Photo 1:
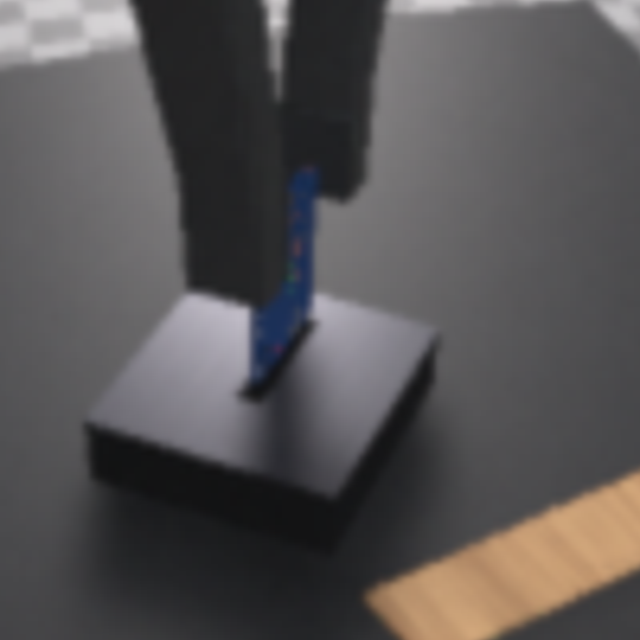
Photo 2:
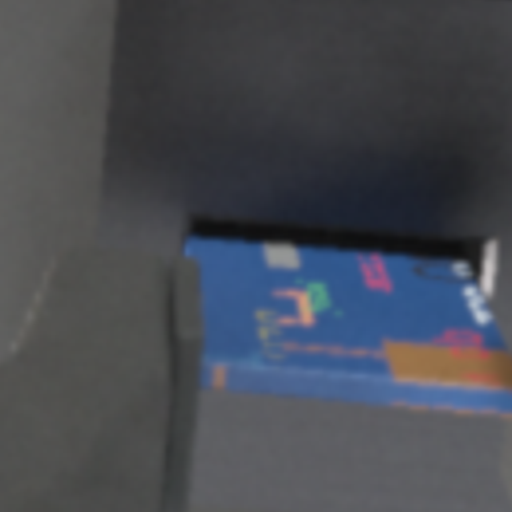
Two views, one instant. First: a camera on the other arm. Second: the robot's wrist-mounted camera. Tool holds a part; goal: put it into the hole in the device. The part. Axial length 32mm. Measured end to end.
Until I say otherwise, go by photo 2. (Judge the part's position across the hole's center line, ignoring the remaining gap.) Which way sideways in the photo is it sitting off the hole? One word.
left
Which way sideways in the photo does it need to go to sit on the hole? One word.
right
